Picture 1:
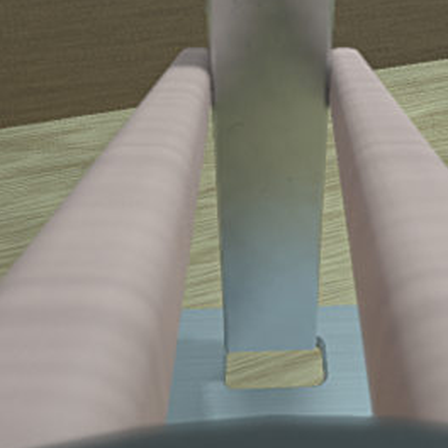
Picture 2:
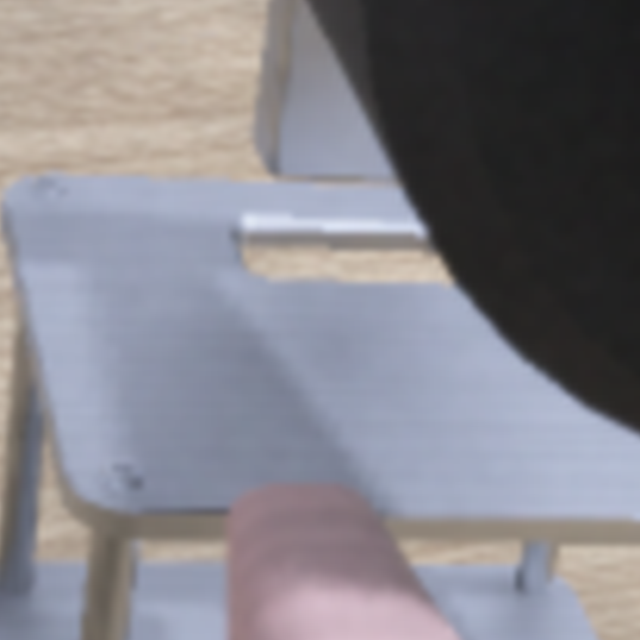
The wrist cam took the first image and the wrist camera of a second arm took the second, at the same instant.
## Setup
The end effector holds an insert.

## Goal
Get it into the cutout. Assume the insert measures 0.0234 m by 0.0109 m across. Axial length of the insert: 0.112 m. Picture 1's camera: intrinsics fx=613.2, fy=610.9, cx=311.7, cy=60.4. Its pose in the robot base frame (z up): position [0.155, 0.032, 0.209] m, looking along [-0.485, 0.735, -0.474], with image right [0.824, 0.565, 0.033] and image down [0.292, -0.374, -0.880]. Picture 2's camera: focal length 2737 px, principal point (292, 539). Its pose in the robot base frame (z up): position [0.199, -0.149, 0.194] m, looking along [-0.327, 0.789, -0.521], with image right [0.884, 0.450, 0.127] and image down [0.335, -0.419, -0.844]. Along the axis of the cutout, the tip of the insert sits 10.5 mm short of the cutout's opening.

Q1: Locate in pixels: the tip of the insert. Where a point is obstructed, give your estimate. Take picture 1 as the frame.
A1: (270, 335)

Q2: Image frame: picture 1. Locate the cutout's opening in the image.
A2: (274, 360)

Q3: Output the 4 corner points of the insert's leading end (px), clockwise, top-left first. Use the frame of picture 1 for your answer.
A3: (231, 322), (309, 320), (311, 348), (229, 351)

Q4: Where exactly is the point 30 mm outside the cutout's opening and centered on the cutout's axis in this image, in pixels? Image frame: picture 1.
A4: (275, 283)

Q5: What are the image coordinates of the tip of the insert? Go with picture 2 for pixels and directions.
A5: (356, 166)

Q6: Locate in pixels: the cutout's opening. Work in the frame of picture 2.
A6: (354, 250)

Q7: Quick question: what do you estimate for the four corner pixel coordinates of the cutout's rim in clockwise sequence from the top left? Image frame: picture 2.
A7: (232, 219), (449, 227), (477, 280), (253, 274)

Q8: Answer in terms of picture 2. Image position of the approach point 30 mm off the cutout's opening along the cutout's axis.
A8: (391, 3)

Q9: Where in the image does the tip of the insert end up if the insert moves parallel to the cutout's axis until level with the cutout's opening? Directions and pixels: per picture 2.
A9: (344, 249)

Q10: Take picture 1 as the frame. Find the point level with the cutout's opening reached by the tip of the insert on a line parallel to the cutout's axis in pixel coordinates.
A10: (270, 361)

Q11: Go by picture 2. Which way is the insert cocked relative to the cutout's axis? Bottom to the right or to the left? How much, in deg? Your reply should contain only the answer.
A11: 0°

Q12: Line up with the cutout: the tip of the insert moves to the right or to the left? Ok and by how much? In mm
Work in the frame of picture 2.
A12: 1 mm right

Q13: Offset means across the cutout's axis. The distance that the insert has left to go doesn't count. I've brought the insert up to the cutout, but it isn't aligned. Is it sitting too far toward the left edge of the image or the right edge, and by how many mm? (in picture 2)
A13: The left edge, 1 mm
